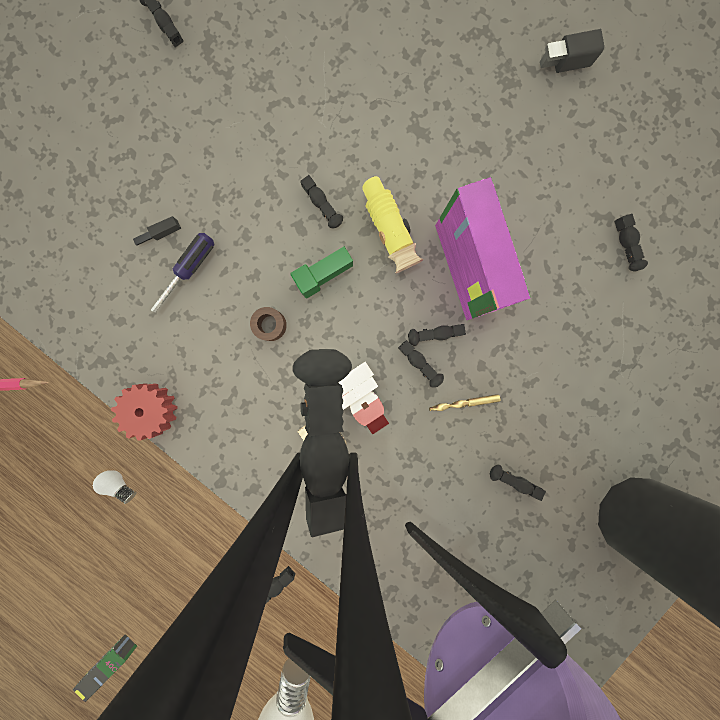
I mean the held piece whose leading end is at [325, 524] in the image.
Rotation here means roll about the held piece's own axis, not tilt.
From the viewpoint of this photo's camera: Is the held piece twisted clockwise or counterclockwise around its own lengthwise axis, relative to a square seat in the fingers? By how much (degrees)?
20 degrees counterclockwise

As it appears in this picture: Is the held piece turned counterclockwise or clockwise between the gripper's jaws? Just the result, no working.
counterclockwise

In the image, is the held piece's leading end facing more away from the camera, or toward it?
away

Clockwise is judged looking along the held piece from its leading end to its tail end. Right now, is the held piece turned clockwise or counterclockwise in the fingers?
clockwise
